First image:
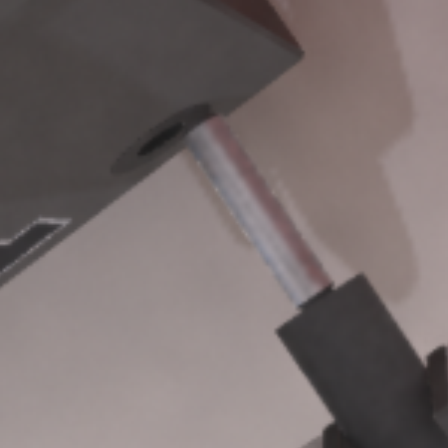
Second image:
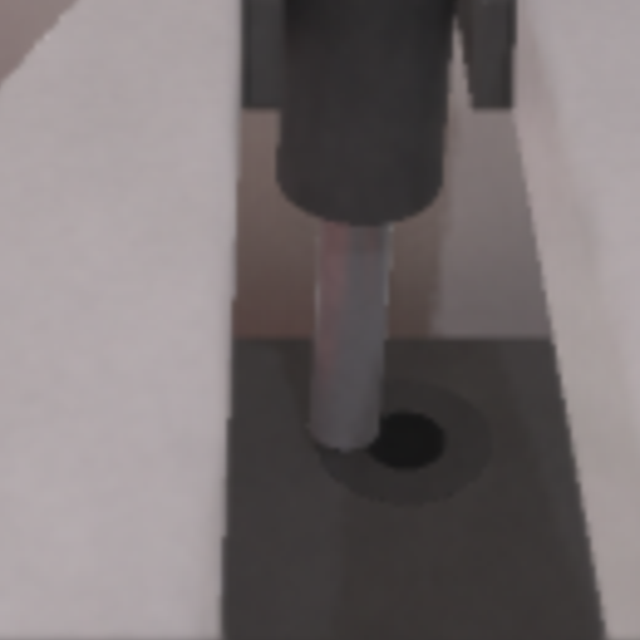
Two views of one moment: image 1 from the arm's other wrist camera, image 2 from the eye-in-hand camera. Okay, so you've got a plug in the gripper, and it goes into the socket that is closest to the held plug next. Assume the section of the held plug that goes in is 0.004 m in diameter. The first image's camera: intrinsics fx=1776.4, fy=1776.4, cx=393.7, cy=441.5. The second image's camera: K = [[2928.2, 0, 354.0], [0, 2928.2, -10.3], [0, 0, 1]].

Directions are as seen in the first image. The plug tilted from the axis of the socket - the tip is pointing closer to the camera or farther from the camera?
Closer

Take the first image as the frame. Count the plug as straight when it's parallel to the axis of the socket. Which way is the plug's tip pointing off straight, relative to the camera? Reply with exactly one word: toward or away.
toward

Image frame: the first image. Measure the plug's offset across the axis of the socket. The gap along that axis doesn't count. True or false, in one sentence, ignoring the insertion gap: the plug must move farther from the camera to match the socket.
True, it must move farther from the camera.

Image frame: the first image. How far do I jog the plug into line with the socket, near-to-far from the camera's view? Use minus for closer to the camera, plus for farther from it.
+0.9 mm

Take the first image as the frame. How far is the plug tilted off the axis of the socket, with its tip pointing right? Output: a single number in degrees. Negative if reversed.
1
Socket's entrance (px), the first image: (160, 139)
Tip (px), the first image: (198, 121)
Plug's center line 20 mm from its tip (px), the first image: (331, 321)
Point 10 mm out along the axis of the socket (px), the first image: (228, 236)
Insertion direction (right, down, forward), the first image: [-0.57, -0.82, 0.00]
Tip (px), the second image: (343, 434)
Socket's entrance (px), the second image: (404, 440)
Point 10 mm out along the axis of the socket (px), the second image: (409, 309)
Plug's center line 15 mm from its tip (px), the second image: (356, 221)
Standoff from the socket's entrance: 0.8 mm
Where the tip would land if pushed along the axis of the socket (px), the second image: (343, 444)
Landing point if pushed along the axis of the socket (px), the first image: (192, 113)

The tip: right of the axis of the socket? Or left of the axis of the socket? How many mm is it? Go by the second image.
3.5 mm left

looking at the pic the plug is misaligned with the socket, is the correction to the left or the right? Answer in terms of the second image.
to the right

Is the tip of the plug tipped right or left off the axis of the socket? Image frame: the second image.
Left

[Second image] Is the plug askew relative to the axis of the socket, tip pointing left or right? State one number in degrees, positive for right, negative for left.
-2

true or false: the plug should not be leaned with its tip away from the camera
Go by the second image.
false
